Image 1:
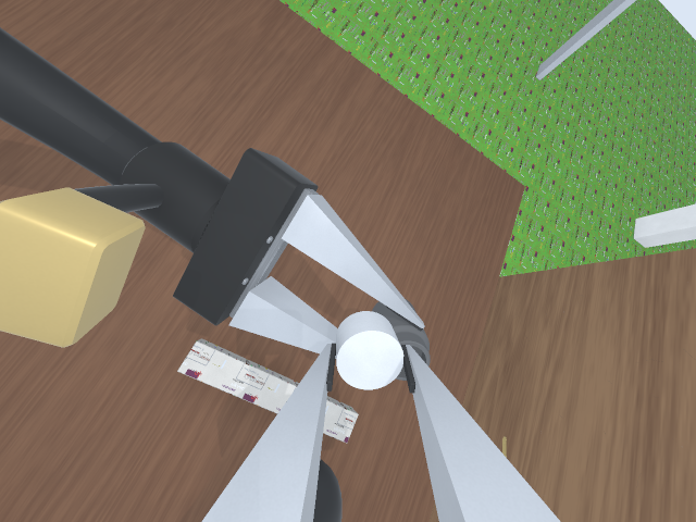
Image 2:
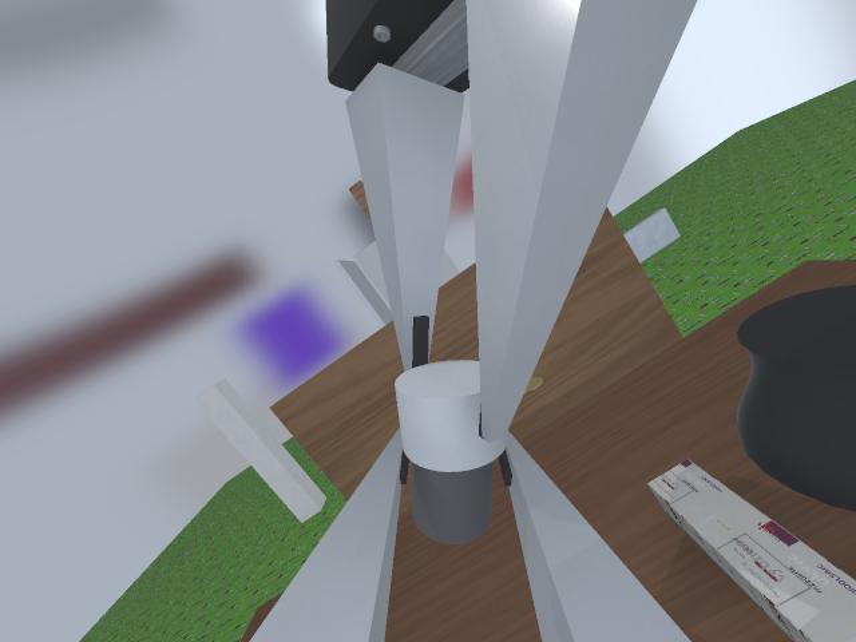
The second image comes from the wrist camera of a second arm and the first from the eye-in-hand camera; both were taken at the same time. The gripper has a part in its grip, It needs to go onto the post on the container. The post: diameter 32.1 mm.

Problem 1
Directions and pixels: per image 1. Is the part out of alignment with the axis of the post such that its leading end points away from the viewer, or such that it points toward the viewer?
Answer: Away
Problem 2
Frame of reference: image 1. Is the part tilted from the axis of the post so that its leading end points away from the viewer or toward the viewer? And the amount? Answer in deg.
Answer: 3 degrees away
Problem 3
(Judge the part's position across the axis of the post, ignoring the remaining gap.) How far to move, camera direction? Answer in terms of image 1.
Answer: 25.4 mm away from the camera.
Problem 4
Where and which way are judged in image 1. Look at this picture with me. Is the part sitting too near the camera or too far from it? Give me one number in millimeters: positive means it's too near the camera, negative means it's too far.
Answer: +25.4 mm
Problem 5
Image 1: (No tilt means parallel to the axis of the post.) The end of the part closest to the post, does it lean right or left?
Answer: It leans left.
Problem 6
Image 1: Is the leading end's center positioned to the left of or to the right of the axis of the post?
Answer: Left
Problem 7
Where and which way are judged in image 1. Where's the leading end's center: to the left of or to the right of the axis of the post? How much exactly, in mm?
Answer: 23.2 mm left
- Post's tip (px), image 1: (406, 361)
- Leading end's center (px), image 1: (365, 337)
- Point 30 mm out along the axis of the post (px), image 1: (417, 399)
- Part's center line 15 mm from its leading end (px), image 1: (368, 351)
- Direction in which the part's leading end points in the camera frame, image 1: [-0.06, -0.25, 0.97]
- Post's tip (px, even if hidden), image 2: (452, 403)
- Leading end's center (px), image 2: (454, 439)
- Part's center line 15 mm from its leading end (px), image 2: (450, 400)
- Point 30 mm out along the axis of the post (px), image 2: (453, 340)
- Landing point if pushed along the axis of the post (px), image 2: (454, 445)
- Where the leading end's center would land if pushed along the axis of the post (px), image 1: (364, 335)
